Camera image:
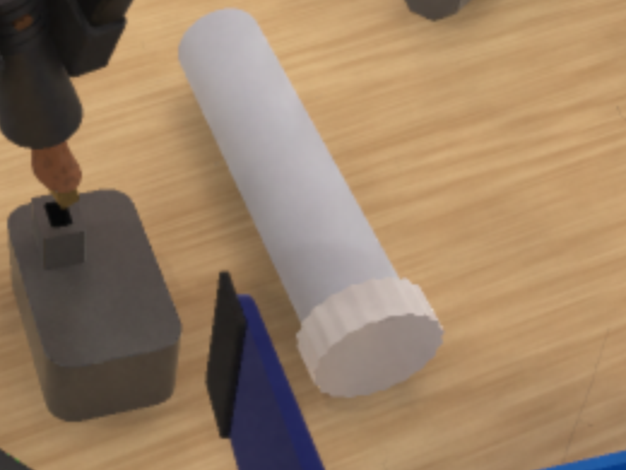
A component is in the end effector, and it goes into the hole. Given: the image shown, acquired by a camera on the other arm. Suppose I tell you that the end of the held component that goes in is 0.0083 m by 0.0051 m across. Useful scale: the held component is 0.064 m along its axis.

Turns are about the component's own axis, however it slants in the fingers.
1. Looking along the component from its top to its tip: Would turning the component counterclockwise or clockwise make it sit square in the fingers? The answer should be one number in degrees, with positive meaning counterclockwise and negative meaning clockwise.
0
